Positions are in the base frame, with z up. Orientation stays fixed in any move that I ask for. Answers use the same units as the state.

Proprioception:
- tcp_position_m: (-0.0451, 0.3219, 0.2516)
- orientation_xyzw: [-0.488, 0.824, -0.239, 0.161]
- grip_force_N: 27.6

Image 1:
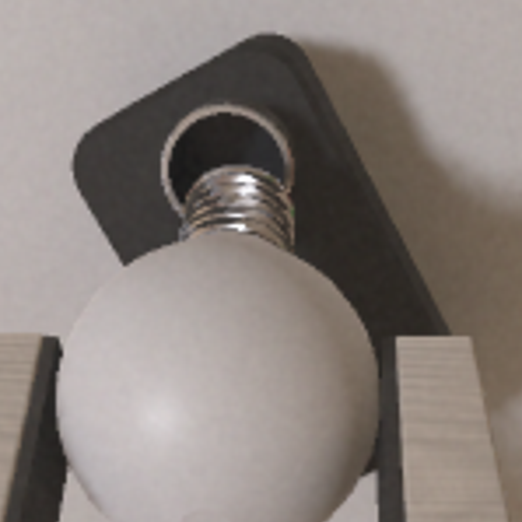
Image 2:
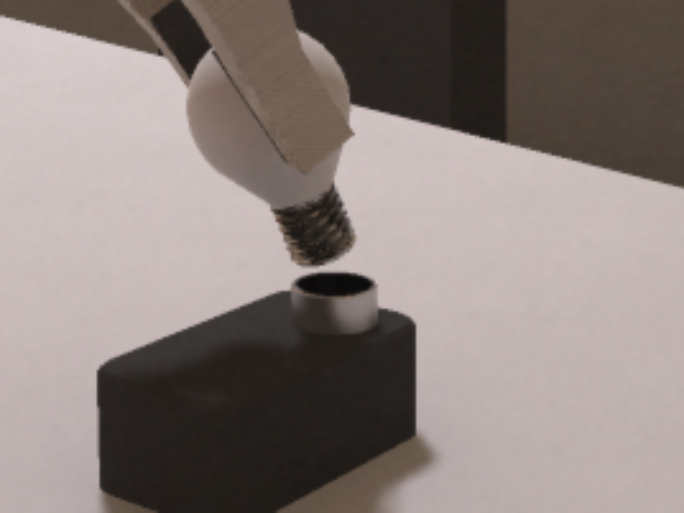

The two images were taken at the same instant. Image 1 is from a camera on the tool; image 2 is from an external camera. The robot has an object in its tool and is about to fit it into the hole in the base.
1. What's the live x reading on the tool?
-0.0451
